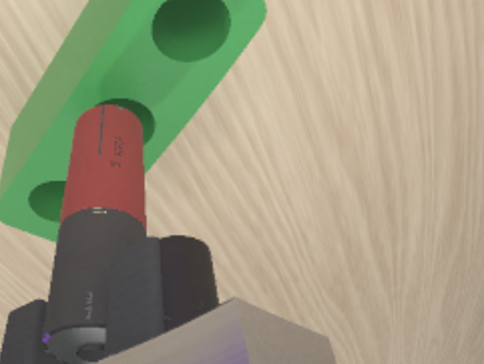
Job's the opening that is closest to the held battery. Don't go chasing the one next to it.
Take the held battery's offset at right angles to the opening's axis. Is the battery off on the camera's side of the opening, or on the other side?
the camera's side

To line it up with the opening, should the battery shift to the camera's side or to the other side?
the other side

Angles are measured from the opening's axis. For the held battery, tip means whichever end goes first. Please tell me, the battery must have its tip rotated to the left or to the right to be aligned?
To the left.

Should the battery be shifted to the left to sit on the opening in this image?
No

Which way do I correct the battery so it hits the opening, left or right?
right

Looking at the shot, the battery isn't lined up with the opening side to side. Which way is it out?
Left

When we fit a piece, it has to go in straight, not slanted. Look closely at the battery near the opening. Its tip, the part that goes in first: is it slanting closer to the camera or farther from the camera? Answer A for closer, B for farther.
B

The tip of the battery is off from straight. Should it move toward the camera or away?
toward
